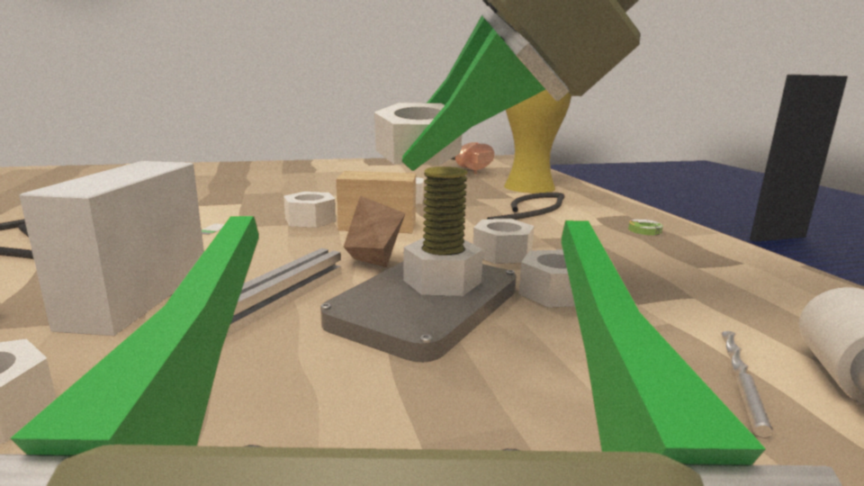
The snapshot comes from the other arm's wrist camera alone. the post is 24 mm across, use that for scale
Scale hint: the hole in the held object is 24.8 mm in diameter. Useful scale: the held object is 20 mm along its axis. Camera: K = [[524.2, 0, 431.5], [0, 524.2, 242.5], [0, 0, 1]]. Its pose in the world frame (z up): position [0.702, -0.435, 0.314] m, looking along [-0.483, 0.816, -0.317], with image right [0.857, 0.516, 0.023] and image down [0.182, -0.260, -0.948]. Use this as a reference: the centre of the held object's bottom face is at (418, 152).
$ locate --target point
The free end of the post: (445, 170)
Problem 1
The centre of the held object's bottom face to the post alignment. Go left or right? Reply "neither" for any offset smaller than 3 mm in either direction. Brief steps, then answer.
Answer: Lower end at (418, 152), post at (445, 170)
Gap along the axis ≈ 9.8 mm
Pushed straight on, it lands at (418, 170)
Its miss has a component of 27.6 px left
Scale that way ≈ 1.89 px/mm
Offset = 27.6 / 1.89 = 14.6 mm
=> Right
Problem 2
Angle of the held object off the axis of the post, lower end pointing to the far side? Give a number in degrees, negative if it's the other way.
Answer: 11
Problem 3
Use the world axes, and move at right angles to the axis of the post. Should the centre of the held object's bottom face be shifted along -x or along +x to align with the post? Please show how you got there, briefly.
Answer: Move right ≈ 14.6 mm, along [0.86, 0.51, 0.00]
Move to the far side ≈ 3.8 mm, along [-0.51, 0.86, 0.00]
x: 14.6 × 0.86 + 3.8 × -0.51 = 10.6 mm
=> +x
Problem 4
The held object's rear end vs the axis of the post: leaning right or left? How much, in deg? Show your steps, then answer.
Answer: Lower end at (418, 152)
20 mm back along its center line: (418, 113)
If it were straight, that would be at (419, 112)
The difference has a component of 0.3 px left
At about 1.99 px/mm, that's 0.3 / 1.99 = 0.2 mm
Its rear end leans asin(0.2 / 20) = 1° that way, so its lower end points right
=> 1 degree left
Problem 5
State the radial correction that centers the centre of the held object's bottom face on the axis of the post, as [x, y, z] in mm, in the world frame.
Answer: [10.6, 10.7, 0.0]
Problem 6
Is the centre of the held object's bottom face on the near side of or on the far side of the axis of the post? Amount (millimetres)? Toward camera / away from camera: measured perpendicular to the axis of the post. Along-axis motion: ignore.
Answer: Hard to tell from this view: somewhere between 13.0 mm to the near side and 0.0 mm. I'd look again from closer, or from another side.
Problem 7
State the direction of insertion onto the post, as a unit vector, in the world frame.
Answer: [0.00, 0.00, -1.00]
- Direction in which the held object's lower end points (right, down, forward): [-0.01, 0.87, 0.49]
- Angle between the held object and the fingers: 44 degrees
